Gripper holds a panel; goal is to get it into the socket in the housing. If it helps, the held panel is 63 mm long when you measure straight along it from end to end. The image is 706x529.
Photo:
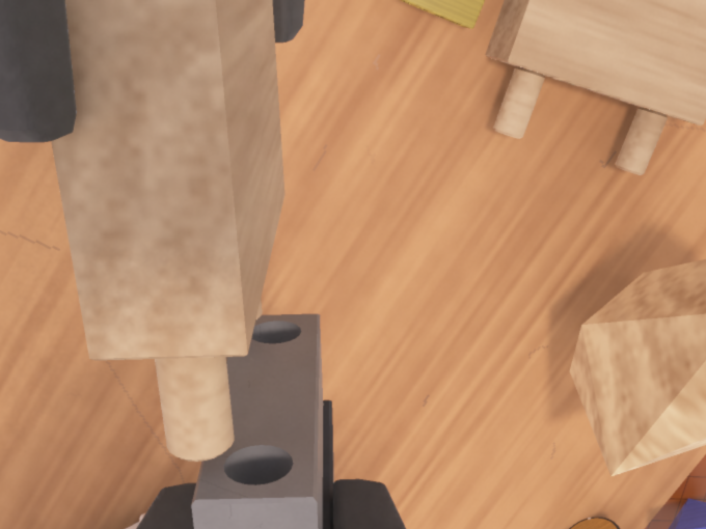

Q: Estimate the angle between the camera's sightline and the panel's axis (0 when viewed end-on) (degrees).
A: 63°
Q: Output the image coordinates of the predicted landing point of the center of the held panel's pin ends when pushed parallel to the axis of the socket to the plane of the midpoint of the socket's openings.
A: (223, 391)
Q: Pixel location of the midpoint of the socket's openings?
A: (268, 388)
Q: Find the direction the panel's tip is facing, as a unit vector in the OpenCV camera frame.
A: [0.04, 0.91, 0.41]
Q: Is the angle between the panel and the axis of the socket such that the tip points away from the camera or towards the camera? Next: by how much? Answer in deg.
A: towards, 1°
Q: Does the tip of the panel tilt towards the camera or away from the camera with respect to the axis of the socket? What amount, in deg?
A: towards, 1°
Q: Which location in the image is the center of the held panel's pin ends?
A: (221, 372)
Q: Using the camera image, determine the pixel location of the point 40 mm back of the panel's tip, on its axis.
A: (188, 51)
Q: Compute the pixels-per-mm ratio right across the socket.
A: 7.6
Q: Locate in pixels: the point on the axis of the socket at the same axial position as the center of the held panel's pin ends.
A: (266, 369)
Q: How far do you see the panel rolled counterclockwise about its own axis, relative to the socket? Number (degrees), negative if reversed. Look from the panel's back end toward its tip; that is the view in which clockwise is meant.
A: -1
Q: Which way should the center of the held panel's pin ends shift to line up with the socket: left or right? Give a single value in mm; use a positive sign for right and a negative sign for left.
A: 6
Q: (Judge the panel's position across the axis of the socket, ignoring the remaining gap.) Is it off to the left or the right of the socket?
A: left
